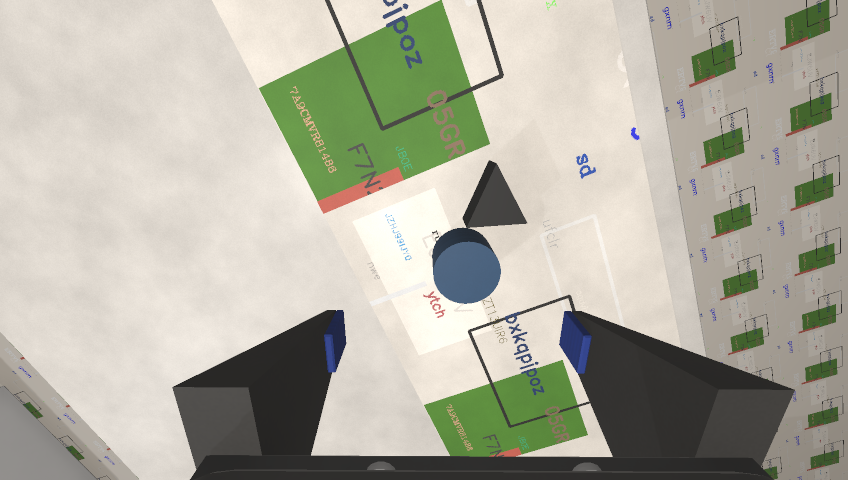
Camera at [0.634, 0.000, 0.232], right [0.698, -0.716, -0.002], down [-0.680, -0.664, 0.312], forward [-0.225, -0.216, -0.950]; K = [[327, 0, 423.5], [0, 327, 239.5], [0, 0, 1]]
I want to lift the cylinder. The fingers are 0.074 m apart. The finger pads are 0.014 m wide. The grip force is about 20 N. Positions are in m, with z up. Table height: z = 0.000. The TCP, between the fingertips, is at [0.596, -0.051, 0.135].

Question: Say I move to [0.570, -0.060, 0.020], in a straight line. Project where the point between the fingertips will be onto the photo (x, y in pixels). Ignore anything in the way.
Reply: [422, 264]

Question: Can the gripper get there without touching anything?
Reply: No

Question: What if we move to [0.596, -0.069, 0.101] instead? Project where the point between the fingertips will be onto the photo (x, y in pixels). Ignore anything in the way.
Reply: [475, 309]

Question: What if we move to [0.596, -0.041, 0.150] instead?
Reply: [433, 335]
